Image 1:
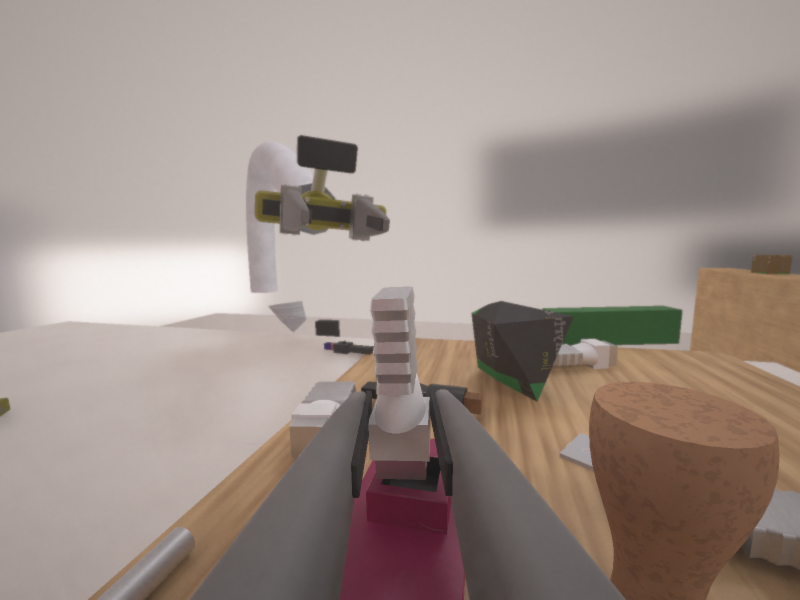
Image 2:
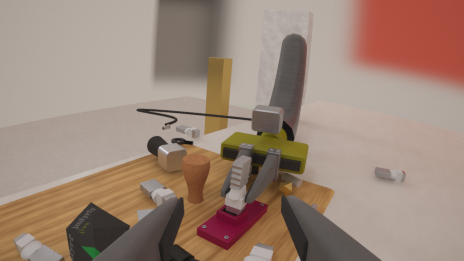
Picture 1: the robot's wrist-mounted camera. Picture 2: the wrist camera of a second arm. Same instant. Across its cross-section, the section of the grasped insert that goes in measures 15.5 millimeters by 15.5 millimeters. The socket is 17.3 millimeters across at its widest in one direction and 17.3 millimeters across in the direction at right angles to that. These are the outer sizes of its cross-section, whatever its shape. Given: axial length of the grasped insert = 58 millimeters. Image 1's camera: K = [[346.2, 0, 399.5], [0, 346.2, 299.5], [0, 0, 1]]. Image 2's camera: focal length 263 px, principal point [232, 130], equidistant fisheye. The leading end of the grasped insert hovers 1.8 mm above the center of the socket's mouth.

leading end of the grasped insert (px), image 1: [403, 464]
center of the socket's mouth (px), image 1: [413, 470]
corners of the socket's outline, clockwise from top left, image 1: [394, 452], [442, 458], [436, 492], [380, 484]
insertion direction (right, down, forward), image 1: [0.02, 0.99, 0.15]
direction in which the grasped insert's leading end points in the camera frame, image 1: [0.05, 0.98, 0.17]
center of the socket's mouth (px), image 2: [232, 209]
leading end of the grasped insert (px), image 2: [235, 209]
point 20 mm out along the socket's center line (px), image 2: [234, 193]
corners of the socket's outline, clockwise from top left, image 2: [221, 210], [230, 203], [243, 209], [235, 216]
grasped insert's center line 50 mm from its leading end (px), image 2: [241, 166]
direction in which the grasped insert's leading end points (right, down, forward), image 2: [-0.12, 0.96, 0.27]
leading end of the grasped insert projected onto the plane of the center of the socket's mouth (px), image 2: [235, 210]
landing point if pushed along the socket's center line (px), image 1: [403, 469]
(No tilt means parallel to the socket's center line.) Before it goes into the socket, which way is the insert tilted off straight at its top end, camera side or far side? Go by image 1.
Camera side
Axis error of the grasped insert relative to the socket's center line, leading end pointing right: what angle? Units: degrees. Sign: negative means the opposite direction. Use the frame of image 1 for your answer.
+2.0
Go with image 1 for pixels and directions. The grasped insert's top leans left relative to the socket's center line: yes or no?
yes
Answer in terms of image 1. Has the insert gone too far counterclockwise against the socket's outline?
Yes
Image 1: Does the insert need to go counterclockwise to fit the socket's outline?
No
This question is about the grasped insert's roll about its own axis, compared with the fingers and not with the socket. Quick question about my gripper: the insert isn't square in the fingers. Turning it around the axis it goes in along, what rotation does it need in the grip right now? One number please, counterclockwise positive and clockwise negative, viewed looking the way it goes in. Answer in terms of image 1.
6.5°
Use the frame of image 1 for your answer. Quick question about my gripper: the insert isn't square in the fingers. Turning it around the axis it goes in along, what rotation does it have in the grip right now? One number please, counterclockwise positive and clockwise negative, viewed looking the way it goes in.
-6.5°
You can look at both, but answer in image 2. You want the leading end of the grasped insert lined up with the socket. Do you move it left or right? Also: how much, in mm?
left, 2.9 mm
